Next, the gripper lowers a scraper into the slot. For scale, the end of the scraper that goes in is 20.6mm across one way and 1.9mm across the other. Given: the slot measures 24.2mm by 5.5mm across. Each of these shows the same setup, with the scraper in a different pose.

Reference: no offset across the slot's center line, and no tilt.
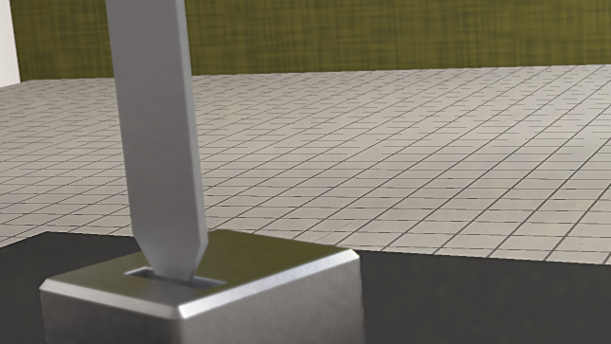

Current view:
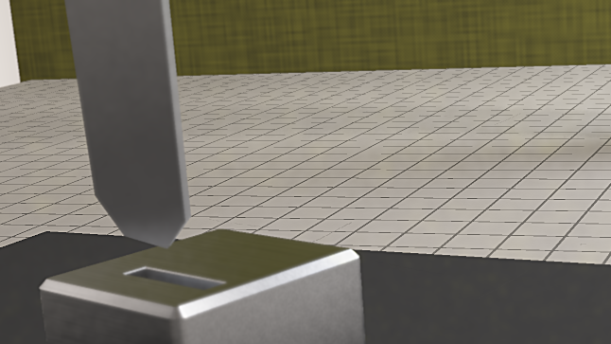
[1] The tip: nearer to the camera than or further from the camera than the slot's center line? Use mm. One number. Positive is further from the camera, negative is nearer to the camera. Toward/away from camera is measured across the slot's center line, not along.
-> -3.1
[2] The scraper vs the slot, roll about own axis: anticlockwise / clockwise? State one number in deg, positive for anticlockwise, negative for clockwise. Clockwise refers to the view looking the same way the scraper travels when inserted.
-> 14.1
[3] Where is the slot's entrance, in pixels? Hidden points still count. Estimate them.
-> (173, 277)
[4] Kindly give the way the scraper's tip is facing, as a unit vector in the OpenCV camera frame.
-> [0.02, 0.81, 0.58]

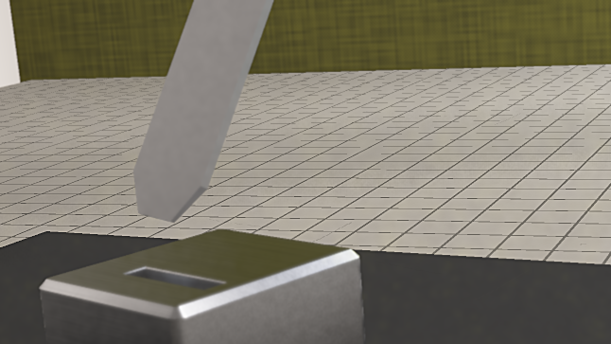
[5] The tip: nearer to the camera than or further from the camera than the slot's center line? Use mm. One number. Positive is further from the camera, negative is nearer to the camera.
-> 3.8
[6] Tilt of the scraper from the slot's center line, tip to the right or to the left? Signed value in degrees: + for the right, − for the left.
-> -25.4
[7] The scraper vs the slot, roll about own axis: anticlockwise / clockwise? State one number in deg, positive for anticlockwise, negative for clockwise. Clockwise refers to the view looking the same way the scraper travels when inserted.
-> 0.5
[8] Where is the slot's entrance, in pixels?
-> (173, 277)
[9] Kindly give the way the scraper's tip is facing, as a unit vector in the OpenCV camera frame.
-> [-0.32, 0.94, -0.09]

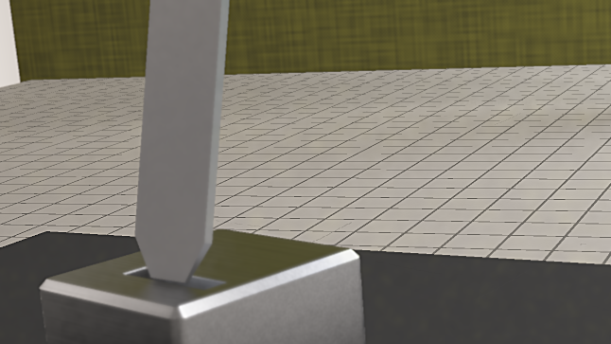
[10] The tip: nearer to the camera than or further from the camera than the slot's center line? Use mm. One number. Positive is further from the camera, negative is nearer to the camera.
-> -2.9
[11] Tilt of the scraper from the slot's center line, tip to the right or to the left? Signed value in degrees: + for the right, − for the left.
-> -10.1
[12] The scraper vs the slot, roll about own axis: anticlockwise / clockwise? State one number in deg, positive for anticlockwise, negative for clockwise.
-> 0.7
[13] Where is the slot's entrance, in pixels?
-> (173, 277)
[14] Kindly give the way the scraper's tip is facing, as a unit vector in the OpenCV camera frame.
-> [-0.08, 1.00, 0.06]
